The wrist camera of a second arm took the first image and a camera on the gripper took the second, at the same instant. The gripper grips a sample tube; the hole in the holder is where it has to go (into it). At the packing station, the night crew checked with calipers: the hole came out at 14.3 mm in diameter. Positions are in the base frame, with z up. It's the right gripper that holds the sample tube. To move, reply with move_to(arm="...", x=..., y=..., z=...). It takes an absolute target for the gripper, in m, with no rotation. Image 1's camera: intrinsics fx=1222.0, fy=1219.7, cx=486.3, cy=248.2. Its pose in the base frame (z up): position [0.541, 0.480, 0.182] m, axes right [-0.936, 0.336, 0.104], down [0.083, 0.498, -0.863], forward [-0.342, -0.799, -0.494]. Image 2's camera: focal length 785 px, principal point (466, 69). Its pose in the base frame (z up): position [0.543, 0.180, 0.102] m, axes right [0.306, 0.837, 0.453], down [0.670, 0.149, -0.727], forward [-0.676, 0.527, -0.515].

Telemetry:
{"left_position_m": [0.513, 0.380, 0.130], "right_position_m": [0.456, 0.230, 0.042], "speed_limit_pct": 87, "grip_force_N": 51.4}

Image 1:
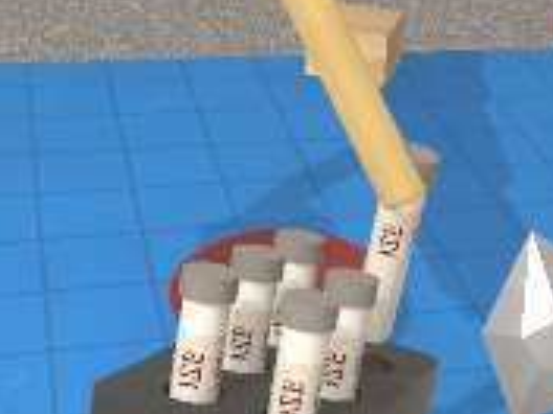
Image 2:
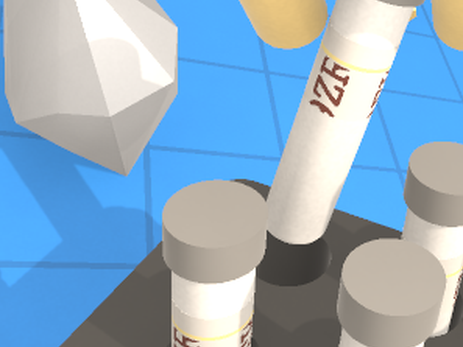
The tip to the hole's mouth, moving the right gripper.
move_to(arm="right", x=0.456, y=0.232, z=0.034)

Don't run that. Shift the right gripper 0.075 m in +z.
move_to(arm="right", x=0.456, y=0.230, z=0.117)
